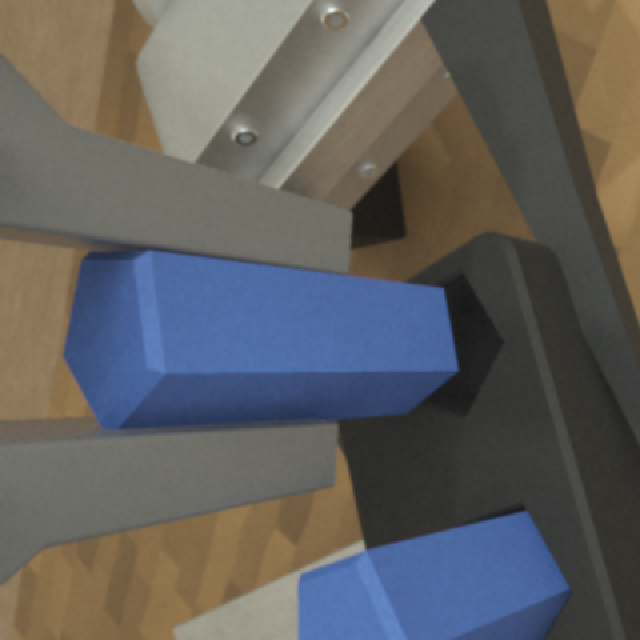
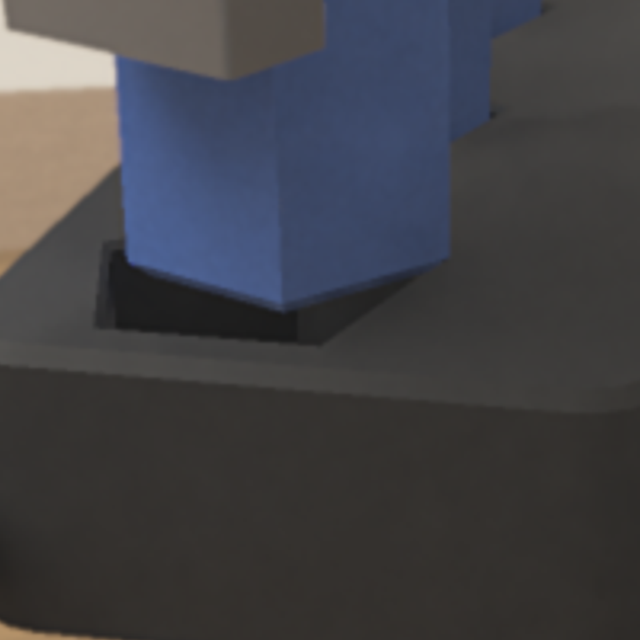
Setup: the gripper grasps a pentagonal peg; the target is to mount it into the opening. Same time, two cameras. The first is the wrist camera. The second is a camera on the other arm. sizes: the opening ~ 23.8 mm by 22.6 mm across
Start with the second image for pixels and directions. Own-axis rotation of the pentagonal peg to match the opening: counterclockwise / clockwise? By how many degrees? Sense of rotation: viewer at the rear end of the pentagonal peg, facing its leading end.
Counterclockwise, 25 degrees

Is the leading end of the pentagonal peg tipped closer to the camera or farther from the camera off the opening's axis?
Closer

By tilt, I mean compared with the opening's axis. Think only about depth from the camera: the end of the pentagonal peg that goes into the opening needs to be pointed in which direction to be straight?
Away from the camera

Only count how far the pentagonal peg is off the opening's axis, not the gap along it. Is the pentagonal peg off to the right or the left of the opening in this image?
The right

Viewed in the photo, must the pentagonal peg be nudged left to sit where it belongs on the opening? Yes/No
Yes

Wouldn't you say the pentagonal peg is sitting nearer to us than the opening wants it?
Yes

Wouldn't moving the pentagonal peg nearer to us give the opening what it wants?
No
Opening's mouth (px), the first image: [444, 346]
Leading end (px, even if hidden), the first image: [415, 344]
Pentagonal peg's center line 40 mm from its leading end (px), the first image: [149, 335]
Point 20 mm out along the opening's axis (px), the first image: [337, 341]
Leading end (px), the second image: [292, 256]
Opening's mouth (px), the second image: [250, 275]
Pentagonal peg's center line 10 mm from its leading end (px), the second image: [288, 120]
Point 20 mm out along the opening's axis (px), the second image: [241, 3]
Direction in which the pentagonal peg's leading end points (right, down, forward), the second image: [-0.01, 0.94, 0.34]
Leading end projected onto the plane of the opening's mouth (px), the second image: [293, 288]
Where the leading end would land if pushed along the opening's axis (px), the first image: [427, 344]

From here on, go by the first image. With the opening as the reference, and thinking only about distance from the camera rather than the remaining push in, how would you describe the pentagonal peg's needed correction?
Closer to the camera
